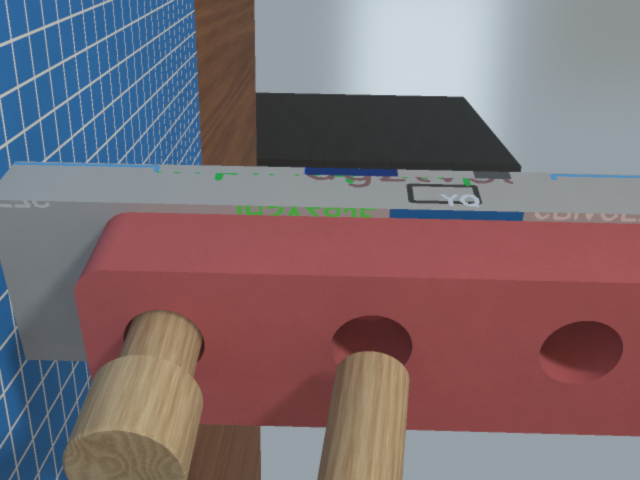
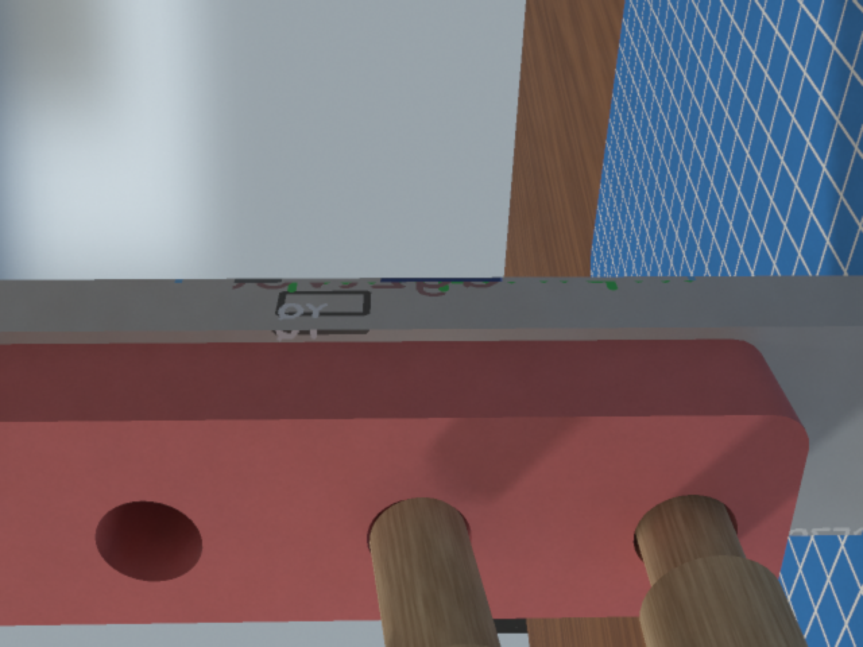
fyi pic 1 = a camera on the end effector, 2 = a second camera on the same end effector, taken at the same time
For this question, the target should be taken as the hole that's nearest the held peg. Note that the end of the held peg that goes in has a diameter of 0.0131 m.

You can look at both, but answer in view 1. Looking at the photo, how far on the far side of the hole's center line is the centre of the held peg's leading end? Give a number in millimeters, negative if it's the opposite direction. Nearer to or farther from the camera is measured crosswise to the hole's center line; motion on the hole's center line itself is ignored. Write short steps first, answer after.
View 1: leading end at x=372, y=377, hole at x=371, y=347
View 2: leading end at x=418, y=538, hole at x=419, y=538
Let g be the gap along the axis, d the offset away from view 1's camera, and s the offset to the right in view 1
s ≈ -0.1 mm
In view 1 it looks 5.2 mm out along the axis: 0.65 g + 0.76 d = 5.2
In view 2 it looks -0.1 mm out along the axis: 0.66 g - 0.75 d + 0.04 s = -0.1
Solving: g = 3.9 mm, d = 3.5 mm
=> 3.5

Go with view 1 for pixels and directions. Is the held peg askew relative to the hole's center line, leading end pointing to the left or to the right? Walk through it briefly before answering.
Leading end at x=372, y=377
10 mm back along its center line: x=366, y=422
If it were straight, that would be at x=373, y=419
The difference has a component of 7.2 px to the left
At about 6.03 px/mm, that's 7.2 / 6.03 = 1.2 mm
Its tail end leans asin(1.2 / 10) = 7° that way, so its leading end points to the right
=> Right

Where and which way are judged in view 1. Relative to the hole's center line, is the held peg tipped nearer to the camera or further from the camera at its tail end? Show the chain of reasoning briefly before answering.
Leading end at x=372, y=377
10 mm back along its center line: x=366, y=422
If it were straight, that would be at x=373, y=419
The difference has a component of 3.5 px further from the camera
At about 4.32 px/mm, that's 3.5 / 4.32 = 0.8 mm
Its tail end leans asin(0.8 / 10) = 5° that way, so its leading end points nearer to the camera
=> Further
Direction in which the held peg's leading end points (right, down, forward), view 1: [0.14, -0.60, 0.78]
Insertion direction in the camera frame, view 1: [0.03, -0.54, 0.84]
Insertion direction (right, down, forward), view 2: [-0.03, -0.50, 0.87]
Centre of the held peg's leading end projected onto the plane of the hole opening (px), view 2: x=417, y=519
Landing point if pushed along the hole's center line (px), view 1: x=371, y=362

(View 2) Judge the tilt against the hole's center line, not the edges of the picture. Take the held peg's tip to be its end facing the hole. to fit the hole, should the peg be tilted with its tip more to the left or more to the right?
right

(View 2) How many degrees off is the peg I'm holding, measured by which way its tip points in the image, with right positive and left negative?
-7°
